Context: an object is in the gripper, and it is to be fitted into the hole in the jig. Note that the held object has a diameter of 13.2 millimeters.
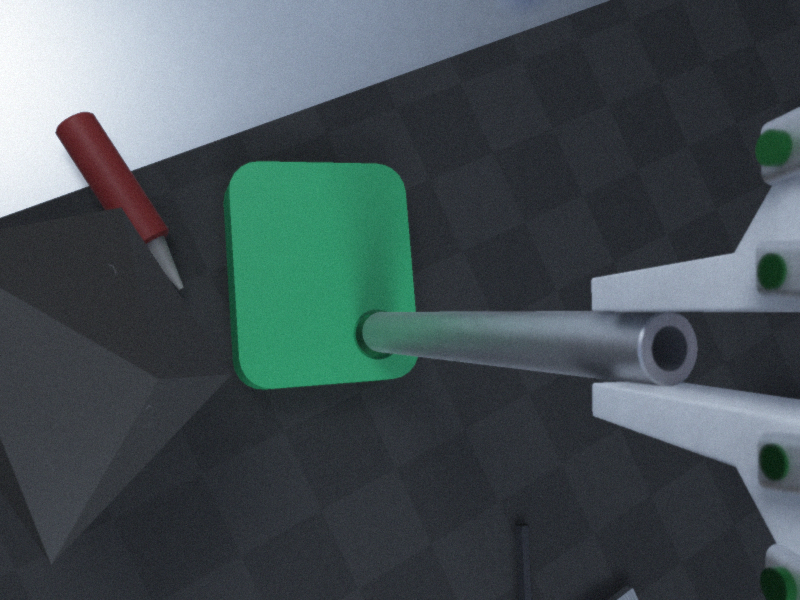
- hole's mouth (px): (377, 334)
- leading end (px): (381, 332)
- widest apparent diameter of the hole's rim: 44 px
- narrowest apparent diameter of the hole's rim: 42 px
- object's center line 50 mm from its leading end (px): (449, 335)
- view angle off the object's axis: 22°
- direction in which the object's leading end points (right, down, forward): [-0.40, 0.02, 0.92]
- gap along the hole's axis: 5.5 mm
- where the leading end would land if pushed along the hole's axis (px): (376, 333)
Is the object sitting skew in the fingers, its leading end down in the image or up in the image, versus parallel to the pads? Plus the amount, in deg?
0°
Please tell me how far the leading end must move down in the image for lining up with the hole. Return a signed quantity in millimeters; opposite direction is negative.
+0.4
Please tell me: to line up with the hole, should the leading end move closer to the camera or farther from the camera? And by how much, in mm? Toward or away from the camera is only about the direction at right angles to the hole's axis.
farther, 0.4 mm
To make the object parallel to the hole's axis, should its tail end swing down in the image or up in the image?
up
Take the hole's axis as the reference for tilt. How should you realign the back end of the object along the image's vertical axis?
Tilt it up
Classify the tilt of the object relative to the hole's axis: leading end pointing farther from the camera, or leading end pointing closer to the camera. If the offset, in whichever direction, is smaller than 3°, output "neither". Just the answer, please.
neither
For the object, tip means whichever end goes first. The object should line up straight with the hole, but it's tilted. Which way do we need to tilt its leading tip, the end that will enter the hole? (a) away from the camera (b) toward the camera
a
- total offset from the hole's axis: 0.6 mm
